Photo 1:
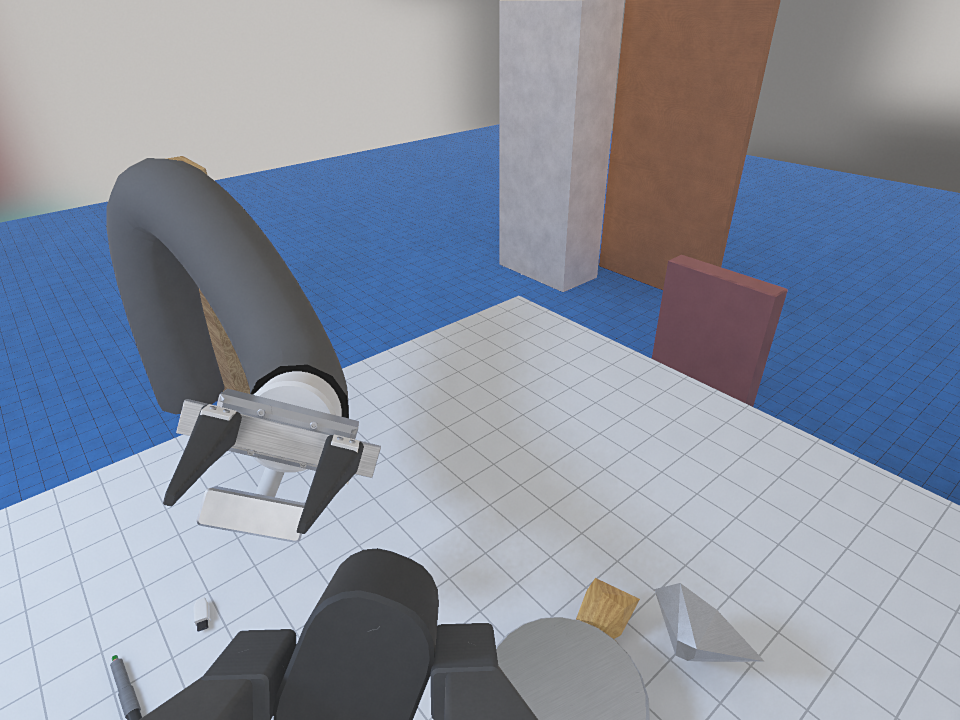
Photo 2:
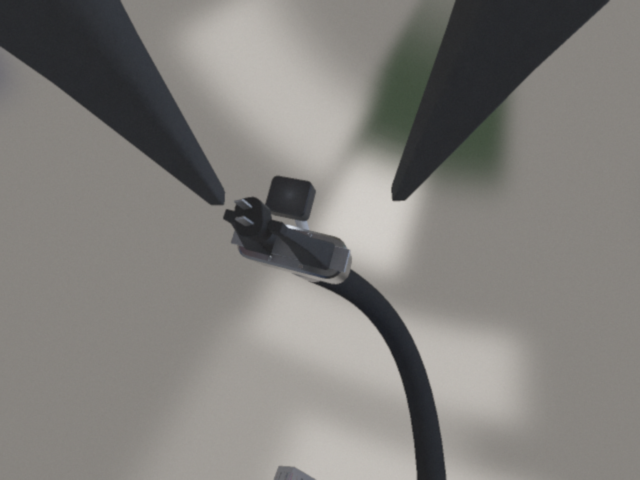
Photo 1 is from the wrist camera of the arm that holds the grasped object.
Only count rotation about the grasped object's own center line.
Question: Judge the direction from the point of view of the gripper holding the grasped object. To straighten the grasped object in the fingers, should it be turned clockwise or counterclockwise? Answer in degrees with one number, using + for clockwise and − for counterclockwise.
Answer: -23
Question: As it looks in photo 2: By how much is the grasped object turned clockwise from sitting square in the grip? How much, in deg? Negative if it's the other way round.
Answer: -23
